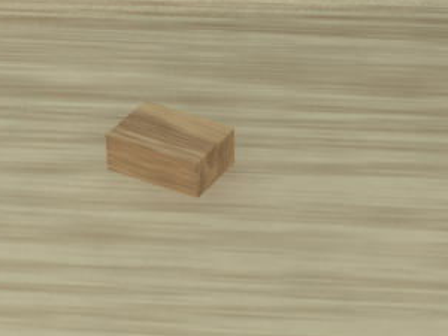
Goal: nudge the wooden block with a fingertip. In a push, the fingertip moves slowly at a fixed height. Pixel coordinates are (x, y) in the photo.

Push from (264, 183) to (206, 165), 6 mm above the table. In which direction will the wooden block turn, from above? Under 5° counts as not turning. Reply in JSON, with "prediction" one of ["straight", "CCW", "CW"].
{"prediction": "straight"}
